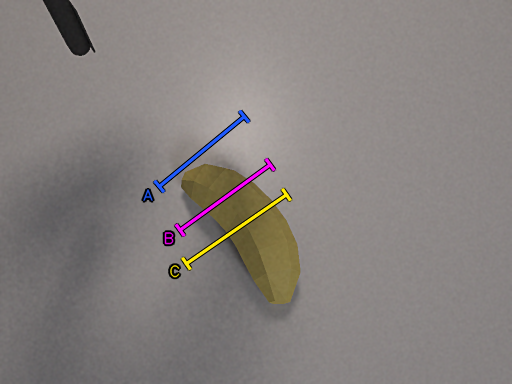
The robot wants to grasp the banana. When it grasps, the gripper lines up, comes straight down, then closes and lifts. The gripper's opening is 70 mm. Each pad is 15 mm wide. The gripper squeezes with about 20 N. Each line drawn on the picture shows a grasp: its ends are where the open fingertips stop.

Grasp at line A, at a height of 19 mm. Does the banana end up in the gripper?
No.

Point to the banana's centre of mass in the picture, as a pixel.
(245, 219)
